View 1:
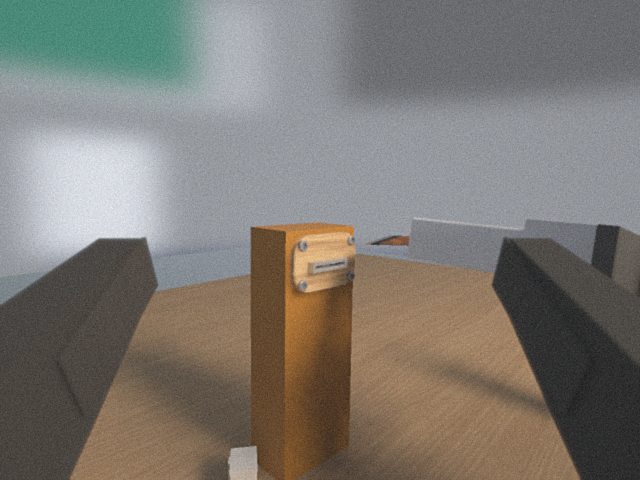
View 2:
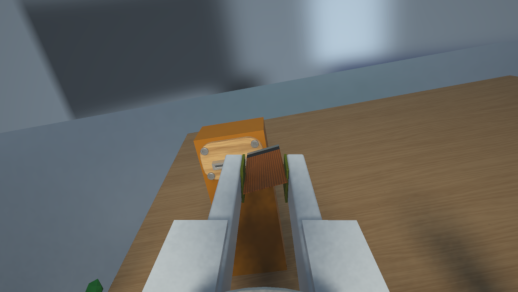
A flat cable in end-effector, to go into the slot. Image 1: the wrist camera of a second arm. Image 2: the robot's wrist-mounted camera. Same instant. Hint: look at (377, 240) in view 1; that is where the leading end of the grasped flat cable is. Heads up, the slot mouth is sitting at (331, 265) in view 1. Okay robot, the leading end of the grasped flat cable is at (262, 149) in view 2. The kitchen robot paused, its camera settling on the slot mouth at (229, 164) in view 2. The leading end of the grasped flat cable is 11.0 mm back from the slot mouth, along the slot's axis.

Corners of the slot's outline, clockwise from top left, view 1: (316, 266), (345, 261), (345, 264), (315, 269)
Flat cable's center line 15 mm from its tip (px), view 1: (398, 240)
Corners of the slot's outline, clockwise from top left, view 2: (214, 165), (244, 161), (245, 163), (215, 167)
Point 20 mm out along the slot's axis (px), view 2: (226, 177)
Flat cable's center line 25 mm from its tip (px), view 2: (263, 162)
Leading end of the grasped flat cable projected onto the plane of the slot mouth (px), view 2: (262, 143)
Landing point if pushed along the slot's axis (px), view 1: (363, 238)

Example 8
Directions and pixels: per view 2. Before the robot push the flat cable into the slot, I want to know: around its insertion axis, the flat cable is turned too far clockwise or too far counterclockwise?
Too far counterclockwise

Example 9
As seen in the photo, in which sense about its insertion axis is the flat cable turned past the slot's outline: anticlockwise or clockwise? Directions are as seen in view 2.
anticlockwise

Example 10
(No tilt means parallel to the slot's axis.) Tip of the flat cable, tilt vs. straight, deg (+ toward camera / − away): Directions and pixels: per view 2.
-5°

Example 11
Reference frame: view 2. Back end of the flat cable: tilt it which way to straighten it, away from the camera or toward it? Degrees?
Away from the camera, 5°

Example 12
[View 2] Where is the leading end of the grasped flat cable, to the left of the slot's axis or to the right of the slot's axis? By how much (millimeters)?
23.2 mm right

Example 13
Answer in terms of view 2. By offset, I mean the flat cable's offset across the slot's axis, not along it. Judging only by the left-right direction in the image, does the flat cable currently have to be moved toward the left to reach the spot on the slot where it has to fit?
Yes

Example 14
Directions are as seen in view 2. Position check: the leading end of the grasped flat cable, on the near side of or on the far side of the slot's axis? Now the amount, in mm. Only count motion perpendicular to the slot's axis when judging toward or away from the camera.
21.7 mm to the near side

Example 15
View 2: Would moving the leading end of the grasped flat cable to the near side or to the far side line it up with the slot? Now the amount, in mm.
21.7 mm to the far side

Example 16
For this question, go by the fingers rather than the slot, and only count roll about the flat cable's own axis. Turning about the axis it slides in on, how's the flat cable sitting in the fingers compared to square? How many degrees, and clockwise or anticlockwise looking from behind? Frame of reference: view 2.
16 degrees anticlockwise
